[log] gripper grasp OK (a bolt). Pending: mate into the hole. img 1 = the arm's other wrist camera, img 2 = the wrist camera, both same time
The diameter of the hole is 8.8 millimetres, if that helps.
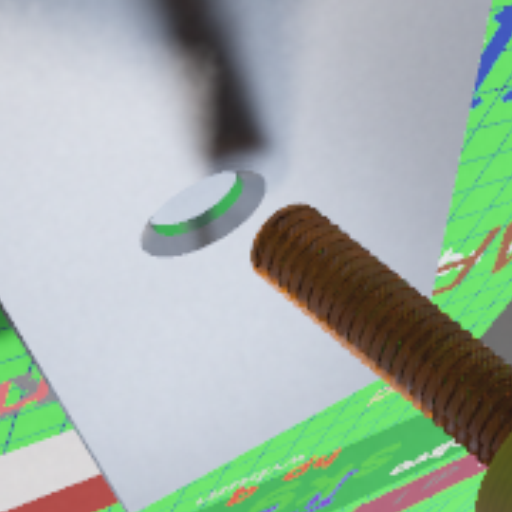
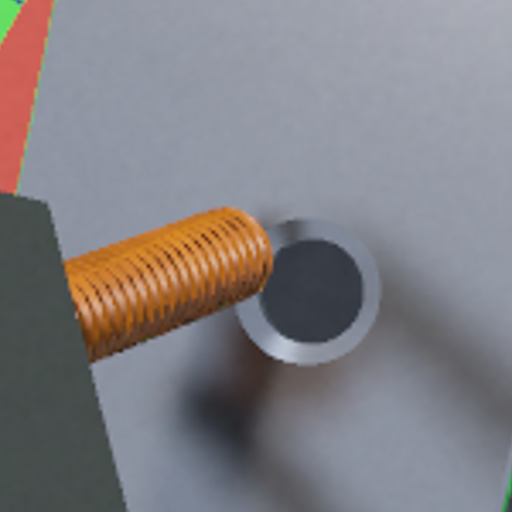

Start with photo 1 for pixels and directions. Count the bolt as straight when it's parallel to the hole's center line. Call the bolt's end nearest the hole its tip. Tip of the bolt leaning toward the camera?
No
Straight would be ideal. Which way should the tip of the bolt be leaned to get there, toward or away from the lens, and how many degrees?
Toward the lens, 15°
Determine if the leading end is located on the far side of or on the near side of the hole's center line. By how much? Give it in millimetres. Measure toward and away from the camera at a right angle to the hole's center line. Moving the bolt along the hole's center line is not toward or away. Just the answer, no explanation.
far side, 3.0 mm
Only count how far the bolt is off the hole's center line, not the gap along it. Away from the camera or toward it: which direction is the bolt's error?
Away from the camera.
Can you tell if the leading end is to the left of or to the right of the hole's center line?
right
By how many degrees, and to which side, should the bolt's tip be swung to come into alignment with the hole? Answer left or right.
15 degrees, right
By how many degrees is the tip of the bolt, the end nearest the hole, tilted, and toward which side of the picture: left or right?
15° to the left
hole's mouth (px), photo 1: [204, 214]
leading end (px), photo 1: [283, 239]
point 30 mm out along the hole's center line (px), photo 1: [386, 502]
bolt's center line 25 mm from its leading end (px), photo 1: [480, 401]
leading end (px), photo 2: [233, 252]
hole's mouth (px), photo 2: [305, 291]
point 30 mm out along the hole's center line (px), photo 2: [161, 288]
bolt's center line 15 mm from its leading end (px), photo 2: [117, 297]
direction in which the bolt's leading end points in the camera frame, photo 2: [0.73, -0.26, 0.64]
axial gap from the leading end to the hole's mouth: 4.3 mm
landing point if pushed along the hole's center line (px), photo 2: [251, 254]
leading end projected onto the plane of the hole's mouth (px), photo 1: [258, 200]
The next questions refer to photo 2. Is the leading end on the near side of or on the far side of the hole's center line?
far side
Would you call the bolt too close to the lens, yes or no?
No
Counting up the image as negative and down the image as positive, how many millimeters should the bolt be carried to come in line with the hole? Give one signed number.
+2.8 mm
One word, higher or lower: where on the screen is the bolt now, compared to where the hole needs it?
higher
